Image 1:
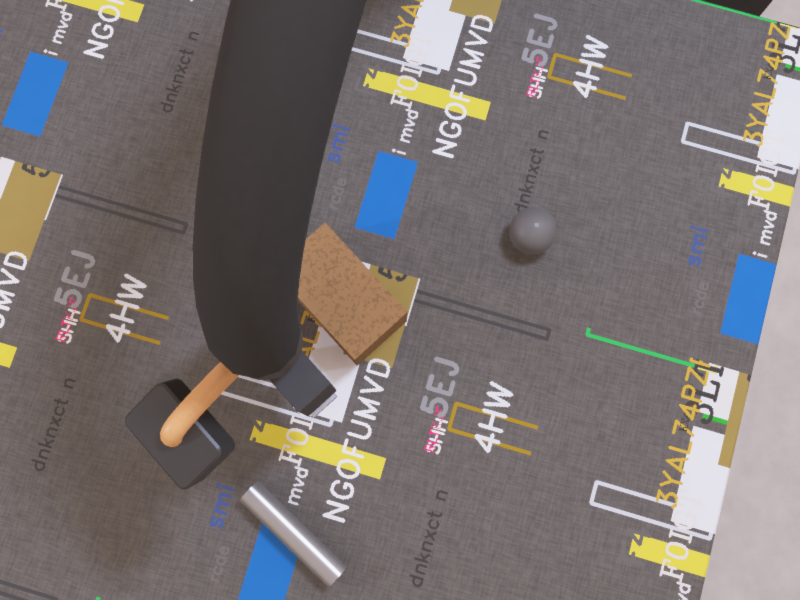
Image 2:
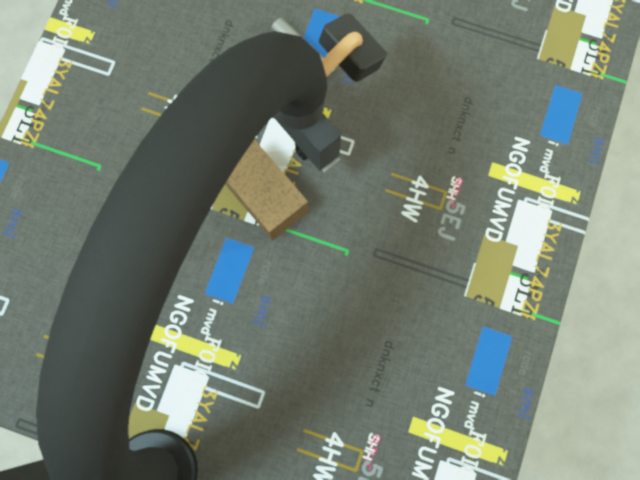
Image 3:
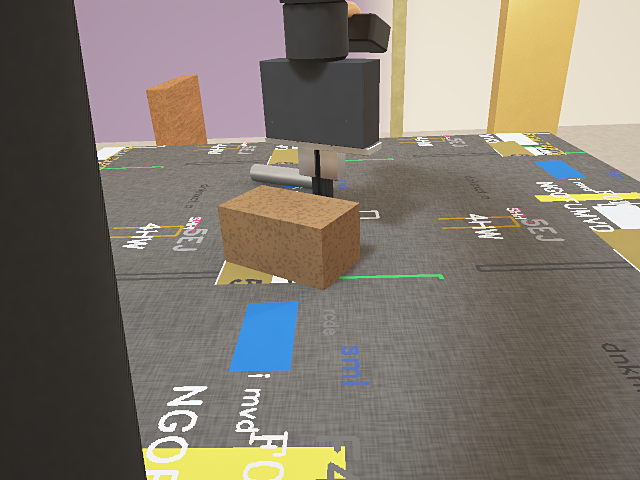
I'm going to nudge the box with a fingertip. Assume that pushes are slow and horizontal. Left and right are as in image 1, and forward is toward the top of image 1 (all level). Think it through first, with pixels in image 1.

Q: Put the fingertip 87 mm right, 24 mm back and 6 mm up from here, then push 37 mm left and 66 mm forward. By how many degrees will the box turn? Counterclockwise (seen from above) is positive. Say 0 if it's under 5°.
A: Center of mass: (341, 295)
Path: (397, 393) to (352, 311)
Looking along the push, its line passes 2 mm right of the center of mass.
That leaves almost no lever to turn it.
Answer: 0
